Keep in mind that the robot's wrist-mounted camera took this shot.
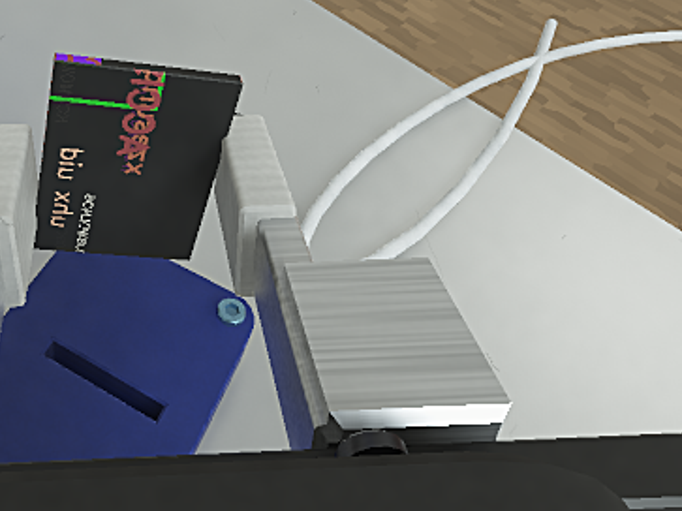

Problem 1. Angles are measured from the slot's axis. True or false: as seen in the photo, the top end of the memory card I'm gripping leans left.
False
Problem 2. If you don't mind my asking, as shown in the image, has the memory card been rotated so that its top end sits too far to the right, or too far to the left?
Its top end sits 5° too far to the right.
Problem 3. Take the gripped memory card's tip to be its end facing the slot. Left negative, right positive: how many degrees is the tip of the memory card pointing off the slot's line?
-5°
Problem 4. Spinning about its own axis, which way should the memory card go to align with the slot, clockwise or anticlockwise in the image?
It should go clockwise.
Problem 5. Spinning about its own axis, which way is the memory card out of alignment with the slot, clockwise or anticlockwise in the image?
It's out anticlockwise.
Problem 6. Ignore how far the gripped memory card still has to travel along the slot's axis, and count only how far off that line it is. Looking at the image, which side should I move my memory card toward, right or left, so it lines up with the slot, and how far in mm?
Right, 1 mm
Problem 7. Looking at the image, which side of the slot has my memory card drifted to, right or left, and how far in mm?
Left, 1 mm
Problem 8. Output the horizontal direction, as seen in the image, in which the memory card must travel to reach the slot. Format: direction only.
right
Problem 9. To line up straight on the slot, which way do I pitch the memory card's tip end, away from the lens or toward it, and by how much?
Away from the lens, 11°
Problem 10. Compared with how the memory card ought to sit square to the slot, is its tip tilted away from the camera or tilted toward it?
Toward it
